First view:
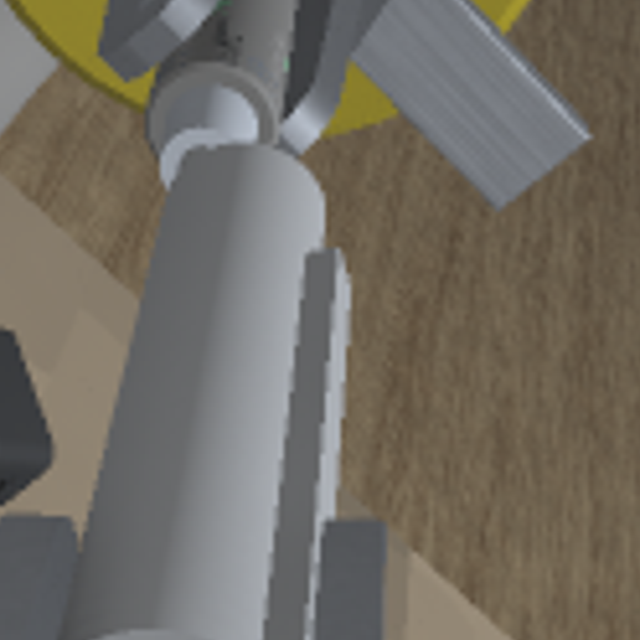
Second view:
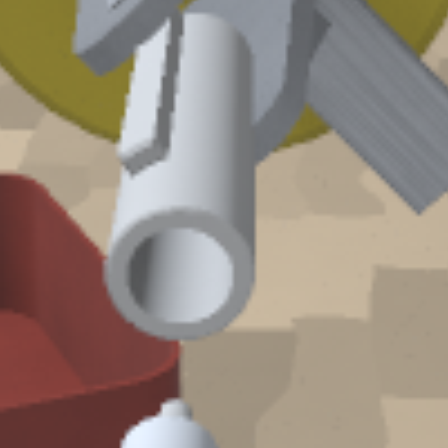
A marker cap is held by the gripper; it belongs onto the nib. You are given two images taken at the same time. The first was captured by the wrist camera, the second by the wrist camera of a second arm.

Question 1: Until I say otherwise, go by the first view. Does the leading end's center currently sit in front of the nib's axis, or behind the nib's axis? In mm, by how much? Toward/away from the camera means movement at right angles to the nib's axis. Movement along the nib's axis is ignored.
in front, 4.9 mm
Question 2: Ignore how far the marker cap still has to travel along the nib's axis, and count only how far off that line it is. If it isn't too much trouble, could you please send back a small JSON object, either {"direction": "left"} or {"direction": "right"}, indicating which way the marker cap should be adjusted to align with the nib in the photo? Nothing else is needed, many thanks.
{"direction": "left"}
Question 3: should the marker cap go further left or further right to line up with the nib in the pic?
further left
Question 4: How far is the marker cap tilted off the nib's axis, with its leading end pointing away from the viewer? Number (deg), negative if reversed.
-4.8
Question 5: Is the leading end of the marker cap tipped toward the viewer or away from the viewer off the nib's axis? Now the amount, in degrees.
toward, 4.8°
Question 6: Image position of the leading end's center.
(245, 210)
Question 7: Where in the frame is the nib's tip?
(197, 196)
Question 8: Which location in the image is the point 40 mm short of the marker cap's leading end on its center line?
(187, 549)
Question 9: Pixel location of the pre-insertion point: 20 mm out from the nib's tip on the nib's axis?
(173, 312)
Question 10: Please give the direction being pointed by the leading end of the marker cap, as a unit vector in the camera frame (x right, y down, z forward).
[0.00, -0.43, 0.90]
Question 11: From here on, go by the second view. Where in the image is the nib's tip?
(176, 412)
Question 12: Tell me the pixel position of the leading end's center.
(180, 276)
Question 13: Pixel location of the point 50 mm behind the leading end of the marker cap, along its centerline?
(197, 77)
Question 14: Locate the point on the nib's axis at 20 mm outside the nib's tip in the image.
(194, 285)
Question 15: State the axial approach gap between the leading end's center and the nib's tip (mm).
10.9 mm
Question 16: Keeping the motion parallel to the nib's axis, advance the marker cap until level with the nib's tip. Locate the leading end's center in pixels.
(169, 346)
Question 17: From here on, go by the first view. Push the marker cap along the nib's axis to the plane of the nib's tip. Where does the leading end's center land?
(254, 153)
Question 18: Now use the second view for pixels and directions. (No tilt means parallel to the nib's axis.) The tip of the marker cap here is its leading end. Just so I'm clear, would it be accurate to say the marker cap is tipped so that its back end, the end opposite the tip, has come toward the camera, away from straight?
No
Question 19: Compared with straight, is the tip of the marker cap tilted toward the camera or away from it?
The tip is tilted 4.4° toward the camera.
